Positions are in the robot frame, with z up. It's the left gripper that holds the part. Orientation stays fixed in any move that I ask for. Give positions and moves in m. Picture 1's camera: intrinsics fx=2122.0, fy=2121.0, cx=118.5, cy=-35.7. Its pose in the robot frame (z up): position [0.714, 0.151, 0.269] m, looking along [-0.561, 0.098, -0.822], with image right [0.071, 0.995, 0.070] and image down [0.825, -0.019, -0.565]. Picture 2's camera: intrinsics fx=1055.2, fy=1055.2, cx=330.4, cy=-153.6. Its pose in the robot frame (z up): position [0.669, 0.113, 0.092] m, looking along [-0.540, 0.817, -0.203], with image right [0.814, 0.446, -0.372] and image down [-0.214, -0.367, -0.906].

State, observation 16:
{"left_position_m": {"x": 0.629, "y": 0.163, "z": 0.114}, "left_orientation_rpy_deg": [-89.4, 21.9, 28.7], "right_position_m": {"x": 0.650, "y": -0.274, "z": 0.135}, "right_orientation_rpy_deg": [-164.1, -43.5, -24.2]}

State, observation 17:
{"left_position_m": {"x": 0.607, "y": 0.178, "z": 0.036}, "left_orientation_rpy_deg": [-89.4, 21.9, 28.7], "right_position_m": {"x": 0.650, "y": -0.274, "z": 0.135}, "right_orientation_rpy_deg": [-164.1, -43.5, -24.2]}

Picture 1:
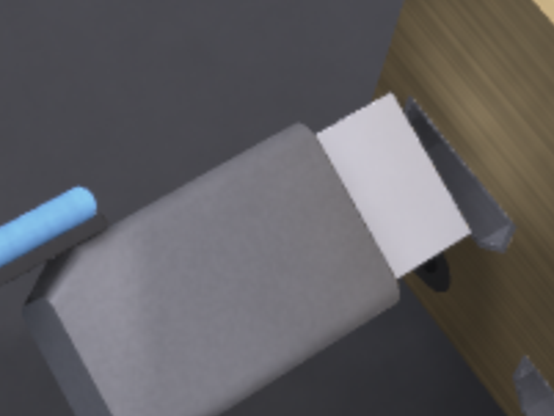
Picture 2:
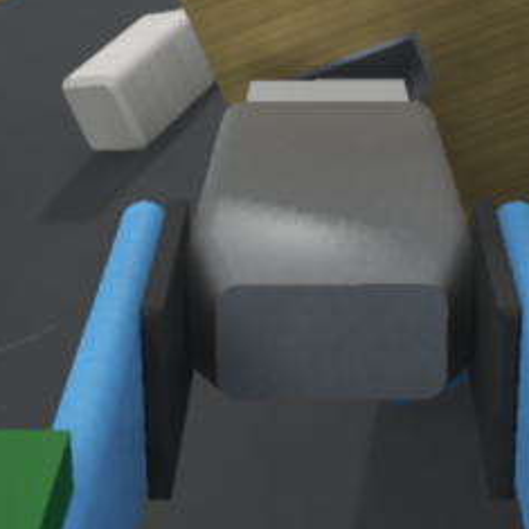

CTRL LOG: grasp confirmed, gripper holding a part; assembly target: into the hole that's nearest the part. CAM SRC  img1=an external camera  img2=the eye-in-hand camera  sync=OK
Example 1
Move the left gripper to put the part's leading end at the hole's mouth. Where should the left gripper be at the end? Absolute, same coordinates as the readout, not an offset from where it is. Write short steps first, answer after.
Now at {"x": 0.607, "y": 0.178, "z": 0.036}
Move by {"x": 0.002, "y": 0.005, "z": 0.000}
x: 0.607 + 0.002 = 0.609
y: 0.178 + 0.005 = 0.183
z: 0.036 + 0.000 = 0.036
Final answer: {"x": 0.609, "y": 0.183, "z": 0.036}
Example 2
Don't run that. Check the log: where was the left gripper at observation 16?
{"x": 0.629, "y": 0.163, "z": 0.114}
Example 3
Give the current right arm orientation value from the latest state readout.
[-164.1, -43.5, -24.2]
